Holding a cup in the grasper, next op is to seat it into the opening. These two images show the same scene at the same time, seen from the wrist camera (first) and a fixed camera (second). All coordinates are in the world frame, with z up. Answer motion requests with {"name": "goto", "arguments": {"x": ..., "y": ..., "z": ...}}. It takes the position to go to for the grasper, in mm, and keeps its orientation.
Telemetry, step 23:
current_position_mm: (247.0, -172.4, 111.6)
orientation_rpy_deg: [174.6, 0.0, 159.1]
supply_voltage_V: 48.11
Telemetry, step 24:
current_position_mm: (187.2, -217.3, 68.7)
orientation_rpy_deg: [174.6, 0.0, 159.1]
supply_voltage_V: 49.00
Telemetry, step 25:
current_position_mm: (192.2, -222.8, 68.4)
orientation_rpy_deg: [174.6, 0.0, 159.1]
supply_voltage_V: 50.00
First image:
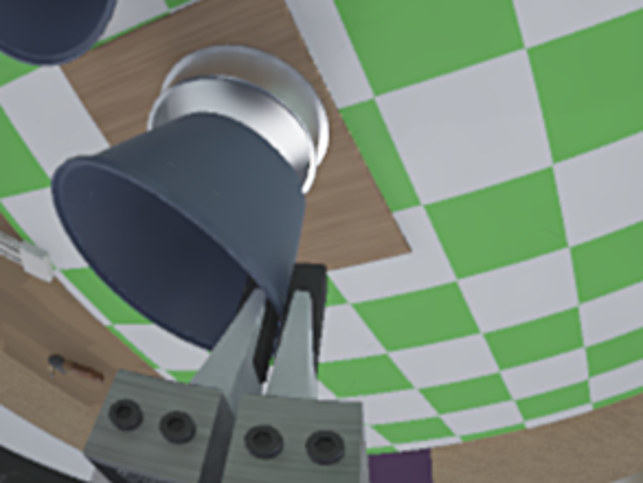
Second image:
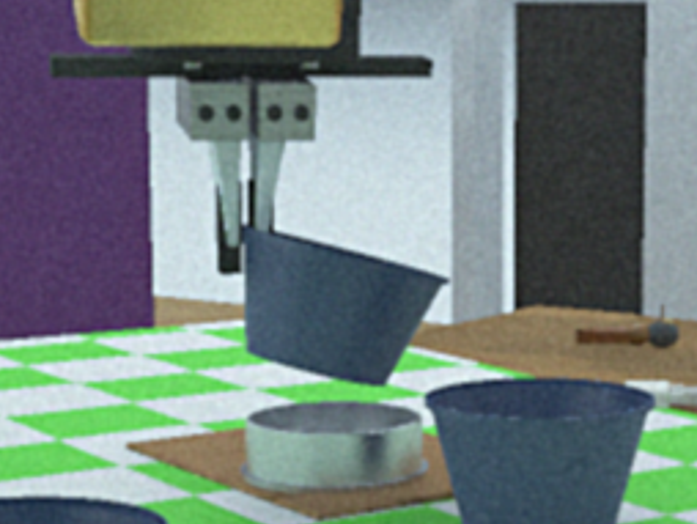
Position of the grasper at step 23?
(247.0, -172.4, 111.6)

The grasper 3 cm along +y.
{"name": "goto", "arguments": {"x": 192.2, "y": -192.8, "z": 68.4}}
